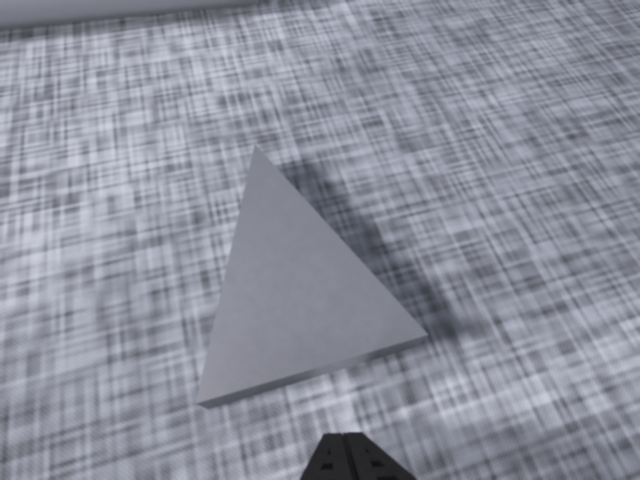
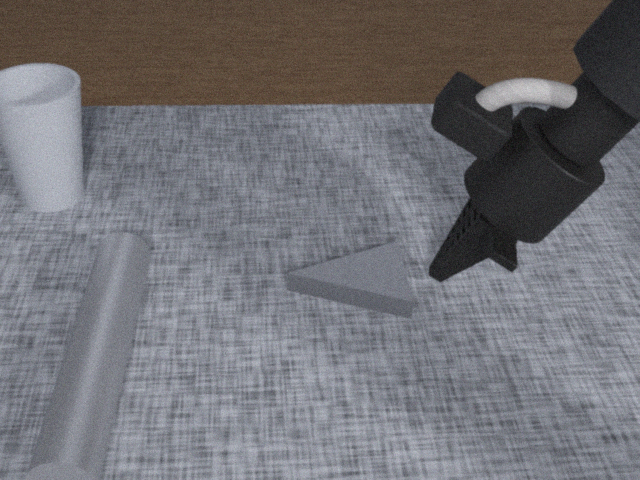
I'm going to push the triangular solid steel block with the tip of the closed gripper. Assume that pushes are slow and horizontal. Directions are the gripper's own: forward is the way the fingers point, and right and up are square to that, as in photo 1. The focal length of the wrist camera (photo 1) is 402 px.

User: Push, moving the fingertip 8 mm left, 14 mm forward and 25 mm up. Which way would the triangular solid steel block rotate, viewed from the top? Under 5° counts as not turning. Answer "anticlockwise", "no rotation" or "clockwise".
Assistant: no rotation

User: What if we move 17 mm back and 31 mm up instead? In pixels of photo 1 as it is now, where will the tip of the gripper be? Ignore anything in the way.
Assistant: [348, 352]

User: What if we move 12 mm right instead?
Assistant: [390, 449]
